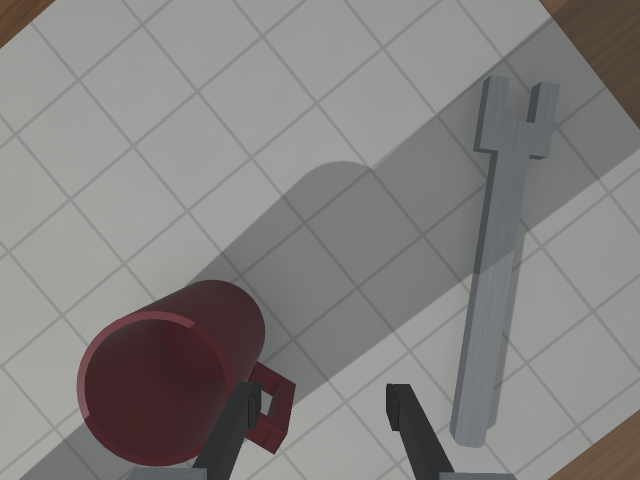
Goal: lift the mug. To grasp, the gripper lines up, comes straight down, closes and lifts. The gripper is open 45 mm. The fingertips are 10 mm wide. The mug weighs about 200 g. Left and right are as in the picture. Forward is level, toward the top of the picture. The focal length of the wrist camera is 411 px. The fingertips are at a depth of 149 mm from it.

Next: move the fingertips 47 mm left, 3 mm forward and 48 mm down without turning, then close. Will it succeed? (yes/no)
yes

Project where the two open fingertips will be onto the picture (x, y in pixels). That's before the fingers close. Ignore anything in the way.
(179, 346) and (273, 347)

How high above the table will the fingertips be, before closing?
74 mm

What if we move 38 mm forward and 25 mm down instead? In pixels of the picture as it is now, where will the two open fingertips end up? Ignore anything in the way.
(270, 280) and (377, 282)

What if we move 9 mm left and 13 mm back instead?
(236, 428) and (360, 430)
